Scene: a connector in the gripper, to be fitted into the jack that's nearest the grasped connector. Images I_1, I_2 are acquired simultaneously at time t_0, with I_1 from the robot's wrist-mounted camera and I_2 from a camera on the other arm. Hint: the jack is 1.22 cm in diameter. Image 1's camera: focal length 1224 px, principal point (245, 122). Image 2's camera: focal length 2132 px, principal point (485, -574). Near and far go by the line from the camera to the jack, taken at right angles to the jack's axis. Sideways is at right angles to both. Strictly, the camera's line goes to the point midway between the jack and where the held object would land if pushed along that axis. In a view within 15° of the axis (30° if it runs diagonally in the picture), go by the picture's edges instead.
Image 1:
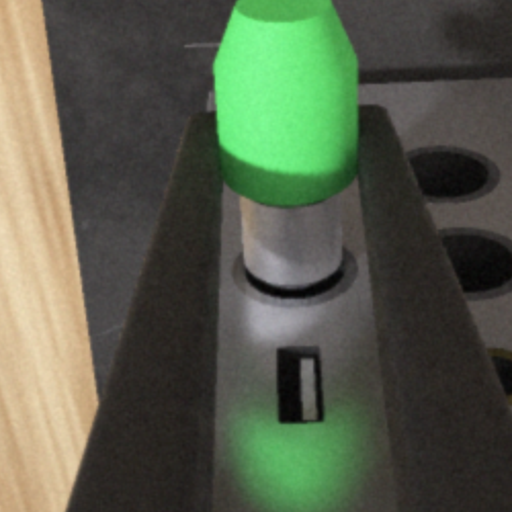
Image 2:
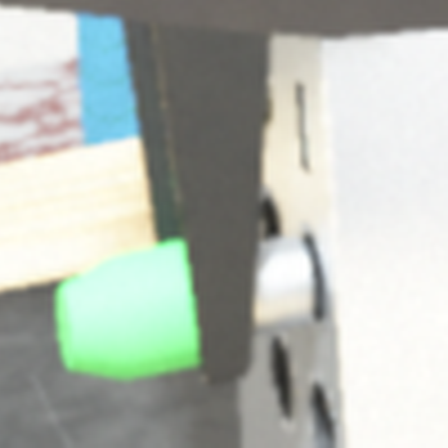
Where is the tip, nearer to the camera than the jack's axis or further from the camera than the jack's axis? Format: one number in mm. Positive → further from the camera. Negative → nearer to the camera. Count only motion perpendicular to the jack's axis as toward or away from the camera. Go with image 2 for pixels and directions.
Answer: -0.1
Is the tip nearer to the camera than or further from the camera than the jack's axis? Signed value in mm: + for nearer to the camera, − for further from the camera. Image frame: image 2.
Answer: 0.1
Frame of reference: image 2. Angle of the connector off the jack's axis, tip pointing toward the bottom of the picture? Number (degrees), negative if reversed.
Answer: 0
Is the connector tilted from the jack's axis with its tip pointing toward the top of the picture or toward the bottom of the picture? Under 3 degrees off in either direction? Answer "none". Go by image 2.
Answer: none
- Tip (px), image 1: (293, 268)
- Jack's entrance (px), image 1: (294, 269)
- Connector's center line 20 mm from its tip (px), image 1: (287, 122)
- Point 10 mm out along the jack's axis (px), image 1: (291, 199)
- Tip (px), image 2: (312, 277)
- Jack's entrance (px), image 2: (312, 277)
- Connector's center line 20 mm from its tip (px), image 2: (171, 305)
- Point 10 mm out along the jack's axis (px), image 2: (243, 291)
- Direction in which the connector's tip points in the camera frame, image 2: [0.93, -0.05, 0.36]
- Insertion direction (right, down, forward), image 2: [0.93, -0.05, 0.37]
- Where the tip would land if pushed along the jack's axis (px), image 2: (313, 277)
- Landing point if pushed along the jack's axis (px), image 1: (293, 269)
